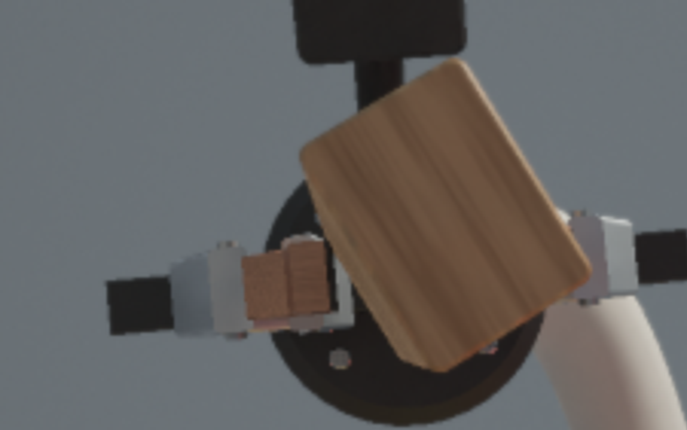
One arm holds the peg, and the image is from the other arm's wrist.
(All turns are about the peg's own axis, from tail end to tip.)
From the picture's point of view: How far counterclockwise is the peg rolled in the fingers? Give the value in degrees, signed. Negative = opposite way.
26
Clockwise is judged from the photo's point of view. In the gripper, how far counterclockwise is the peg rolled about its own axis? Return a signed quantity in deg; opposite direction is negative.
26
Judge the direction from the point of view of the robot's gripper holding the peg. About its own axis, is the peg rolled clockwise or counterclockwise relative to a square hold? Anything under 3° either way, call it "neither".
Clockwise
